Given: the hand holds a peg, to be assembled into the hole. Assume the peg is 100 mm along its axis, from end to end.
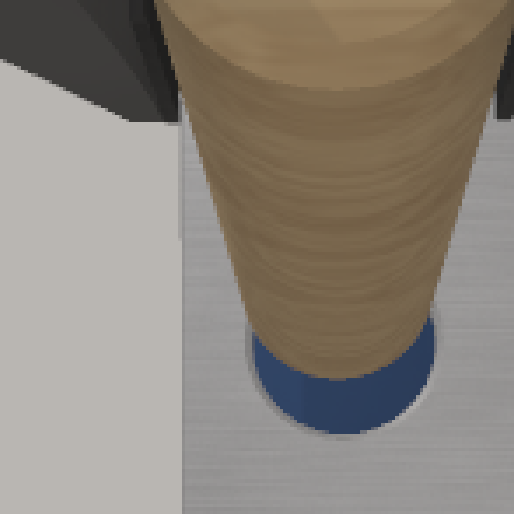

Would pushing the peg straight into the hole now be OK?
Yes. It's lined up and straight, so guide it straight in.
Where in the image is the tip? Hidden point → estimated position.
(337, 286)
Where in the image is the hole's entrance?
(343, 340)
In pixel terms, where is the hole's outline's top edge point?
(343, 248)
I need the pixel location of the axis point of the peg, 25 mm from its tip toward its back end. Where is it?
(337, 231)
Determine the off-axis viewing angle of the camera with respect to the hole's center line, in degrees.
12
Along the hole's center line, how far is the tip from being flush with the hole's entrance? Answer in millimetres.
Hard to tell from nearly end-on: about 35 to 59 mm. A look from the side would help.
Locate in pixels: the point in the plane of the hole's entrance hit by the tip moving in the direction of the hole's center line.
(337, 350)
